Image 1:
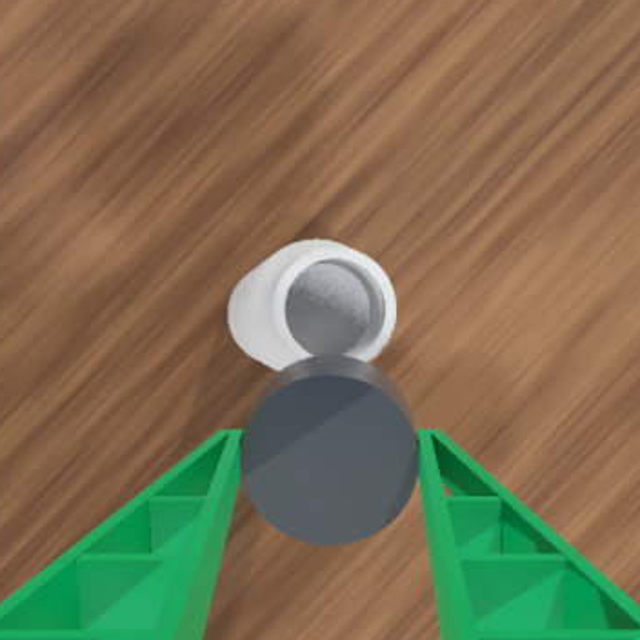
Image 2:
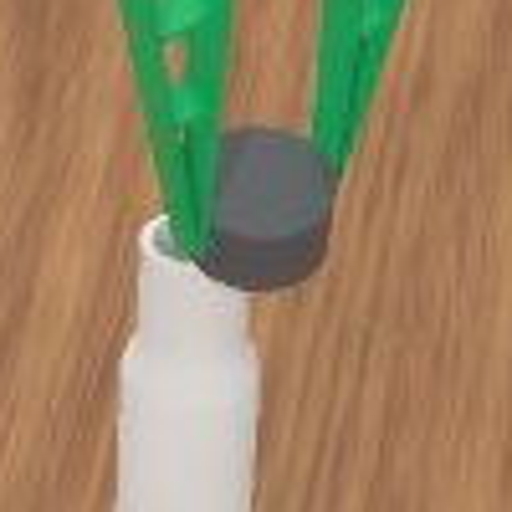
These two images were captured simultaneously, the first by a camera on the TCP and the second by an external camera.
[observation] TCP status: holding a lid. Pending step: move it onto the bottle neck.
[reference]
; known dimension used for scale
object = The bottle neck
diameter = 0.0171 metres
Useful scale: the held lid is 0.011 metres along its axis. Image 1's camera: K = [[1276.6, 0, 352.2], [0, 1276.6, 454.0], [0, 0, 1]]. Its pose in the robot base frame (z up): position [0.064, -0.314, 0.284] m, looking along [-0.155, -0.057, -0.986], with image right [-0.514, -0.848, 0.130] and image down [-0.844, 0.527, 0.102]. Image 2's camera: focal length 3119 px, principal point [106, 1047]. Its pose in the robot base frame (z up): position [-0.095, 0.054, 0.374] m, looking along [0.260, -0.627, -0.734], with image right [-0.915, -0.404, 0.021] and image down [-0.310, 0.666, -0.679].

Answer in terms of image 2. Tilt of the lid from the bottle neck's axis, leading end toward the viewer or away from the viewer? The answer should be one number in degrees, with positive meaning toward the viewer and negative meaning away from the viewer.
-14
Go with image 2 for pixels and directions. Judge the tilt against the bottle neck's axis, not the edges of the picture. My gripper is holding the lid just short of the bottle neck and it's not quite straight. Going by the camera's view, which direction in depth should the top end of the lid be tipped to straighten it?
Away from the camera
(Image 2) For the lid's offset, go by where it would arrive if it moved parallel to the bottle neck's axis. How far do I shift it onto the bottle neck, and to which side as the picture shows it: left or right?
8.8 mm to the left
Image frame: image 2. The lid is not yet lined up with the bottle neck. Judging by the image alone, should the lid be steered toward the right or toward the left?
Toward the left
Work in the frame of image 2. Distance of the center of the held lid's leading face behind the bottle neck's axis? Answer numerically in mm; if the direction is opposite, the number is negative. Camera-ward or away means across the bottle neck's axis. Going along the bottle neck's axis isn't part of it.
-14.1
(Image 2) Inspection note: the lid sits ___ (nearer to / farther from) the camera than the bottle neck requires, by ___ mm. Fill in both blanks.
Nearer to, 14.1 mm
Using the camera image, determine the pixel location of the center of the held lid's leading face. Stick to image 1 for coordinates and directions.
[330, 436]
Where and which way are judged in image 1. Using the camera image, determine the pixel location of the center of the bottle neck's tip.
[335, 309]
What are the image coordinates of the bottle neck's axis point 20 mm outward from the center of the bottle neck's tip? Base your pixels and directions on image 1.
[354, 308]
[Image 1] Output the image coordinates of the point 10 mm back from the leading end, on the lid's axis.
[329, 459]
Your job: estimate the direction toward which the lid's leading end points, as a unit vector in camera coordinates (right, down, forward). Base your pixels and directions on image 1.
[0.00, -0.30, 0.95]
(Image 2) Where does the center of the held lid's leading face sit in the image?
[255, 237]
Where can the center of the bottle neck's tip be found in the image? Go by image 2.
[196, 239]
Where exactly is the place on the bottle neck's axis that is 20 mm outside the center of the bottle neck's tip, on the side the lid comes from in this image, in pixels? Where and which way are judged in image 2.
[202, 121]
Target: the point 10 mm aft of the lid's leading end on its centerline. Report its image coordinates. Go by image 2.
[260, 187]
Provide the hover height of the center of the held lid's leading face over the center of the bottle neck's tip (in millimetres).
9.9 mm
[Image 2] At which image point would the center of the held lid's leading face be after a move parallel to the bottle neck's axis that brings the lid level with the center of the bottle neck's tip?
[252, 294]
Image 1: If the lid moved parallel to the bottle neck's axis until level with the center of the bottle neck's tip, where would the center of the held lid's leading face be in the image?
[322, 429]
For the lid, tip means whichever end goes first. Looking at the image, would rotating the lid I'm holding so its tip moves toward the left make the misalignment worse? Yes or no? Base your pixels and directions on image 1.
No
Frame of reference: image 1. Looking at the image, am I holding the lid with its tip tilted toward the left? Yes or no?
No
